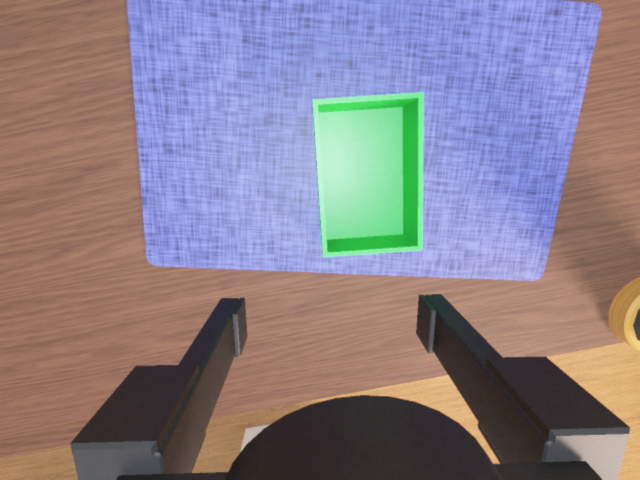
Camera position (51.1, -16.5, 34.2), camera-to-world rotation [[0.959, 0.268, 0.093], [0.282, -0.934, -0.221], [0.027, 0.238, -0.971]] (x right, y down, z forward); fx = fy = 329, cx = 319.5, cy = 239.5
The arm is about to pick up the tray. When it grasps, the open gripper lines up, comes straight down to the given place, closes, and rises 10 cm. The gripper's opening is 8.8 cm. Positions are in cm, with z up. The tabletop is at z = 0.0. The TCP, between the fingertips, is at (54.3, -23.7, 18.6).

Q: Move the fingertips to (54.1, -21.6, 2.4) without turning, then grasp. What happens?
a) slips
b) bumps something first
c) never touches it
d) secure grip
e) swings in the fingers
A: d

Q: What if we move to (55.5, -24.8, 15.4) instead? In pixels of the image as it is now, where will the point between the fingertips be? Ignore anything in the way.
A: (340, 312)

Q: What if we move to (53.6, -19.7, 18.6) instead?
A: (341, 239)

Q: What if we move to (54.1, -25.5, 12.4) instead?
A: (315, 296)

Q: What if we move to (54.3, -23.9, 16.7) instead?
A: (329, 303)
